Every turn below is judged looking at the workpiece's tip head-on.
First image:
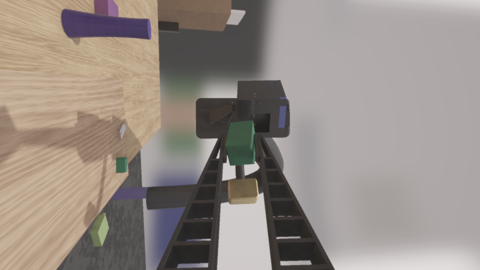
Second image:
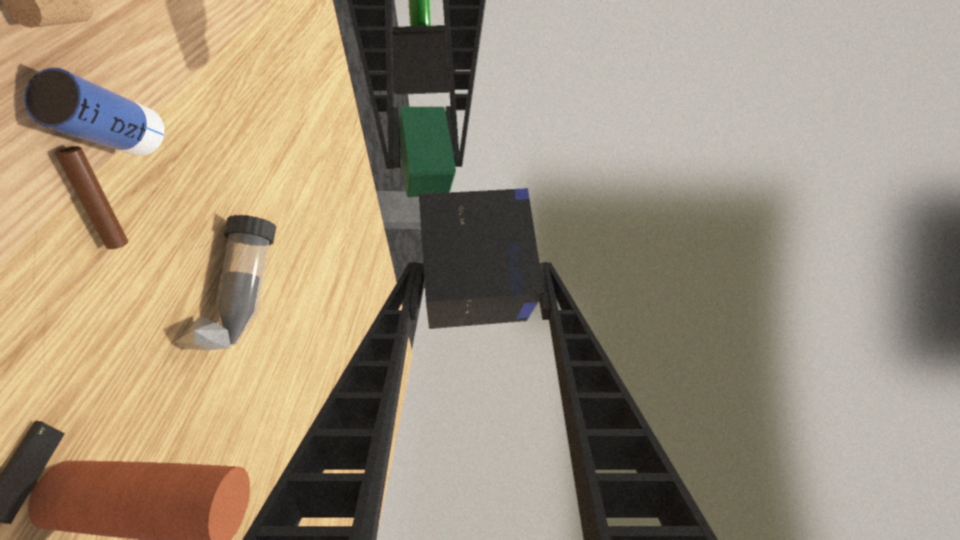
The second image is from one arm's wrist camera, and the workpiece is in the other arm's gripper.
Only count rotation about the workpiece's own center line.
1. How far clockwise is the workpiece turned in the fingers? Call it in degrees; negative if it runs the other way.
8.1
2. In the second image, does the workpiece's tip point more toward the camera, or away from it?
Toward
